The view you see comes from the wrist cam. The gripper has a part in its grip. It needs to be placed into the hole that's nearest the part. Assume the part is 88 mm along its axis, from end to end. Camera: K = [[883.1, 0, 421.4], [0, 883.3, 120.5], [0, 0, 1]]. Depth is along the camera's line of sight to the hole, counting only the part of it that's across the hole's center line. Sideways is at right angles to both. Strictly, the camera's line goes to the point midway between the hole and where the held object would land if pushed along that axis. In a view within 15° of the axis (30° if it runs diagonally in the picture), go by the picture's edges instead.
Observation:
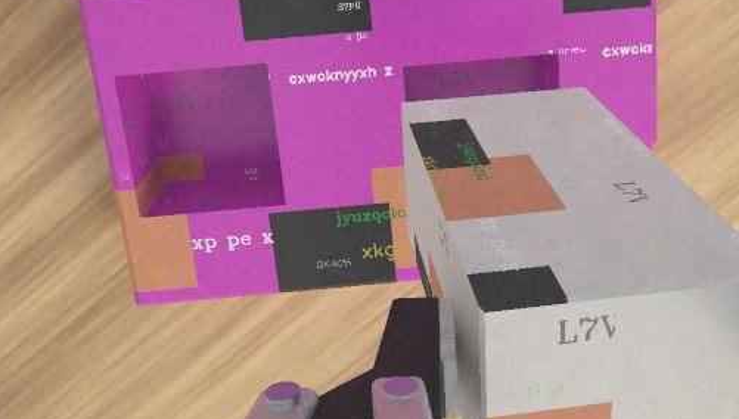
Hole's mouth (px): [484, 117]
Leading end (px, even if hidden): [494, 159]
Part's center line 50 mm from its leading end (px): [554, 261]
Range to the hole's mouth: 25.1 cm
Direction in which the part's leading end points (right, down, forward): [-0.14, -0.33, 0.93]
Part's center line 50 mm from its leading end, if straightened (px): [527, 249]
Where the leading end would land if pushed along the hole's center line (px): [475, 108]

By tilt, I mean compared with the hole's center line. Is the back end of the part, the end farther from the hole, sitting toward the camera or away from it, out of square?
Away from it

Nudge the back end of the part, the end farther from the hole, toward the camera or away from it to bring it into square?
Toward the camera

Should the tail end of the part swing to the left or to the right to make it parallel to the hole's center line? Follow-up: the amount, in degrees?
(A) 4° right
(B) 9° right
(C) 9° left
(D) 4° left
D

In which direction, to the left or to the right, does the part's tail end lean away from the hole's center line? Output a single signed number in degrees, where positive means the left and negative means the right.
-4

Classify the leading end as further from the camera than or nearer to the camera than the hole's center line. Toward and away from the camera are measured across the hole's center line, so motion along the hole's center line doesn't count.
Nearer

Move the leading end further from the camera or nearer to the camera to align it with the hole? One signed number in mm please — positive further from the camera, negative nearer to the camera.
3

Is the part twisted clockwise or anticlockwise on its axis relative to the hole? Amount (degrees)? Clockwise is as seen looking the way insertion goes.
Clockwise, 2°

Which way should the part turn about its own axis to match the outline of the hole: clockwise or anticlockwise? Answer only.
Anticlockwise
